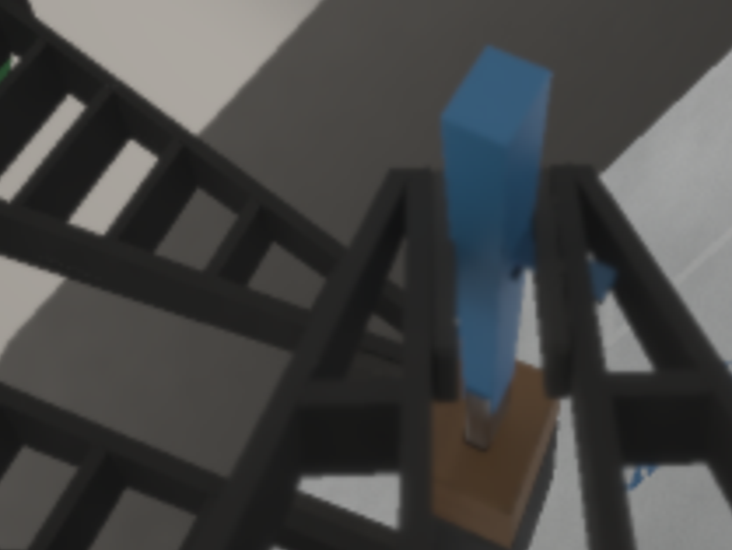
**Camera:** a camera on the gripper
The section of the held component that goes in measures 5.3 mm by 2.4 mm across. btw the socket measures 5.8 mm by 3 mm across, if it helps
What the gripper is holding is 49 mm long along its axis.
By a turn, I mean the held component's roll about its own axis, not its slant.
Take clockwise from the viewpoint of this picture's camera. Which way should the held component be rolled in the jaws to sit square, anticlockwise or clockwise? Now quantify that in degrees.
29° anticlockwise
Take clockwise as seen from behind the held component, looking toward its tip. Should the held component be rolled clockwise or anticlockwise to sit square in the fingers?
anticlockwise
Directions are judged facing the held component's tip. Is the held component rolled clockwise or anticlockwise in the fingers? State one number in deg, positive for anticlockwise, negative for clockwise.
29
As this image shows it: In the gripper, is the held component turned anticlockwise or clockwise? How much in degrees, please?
29° clockwise
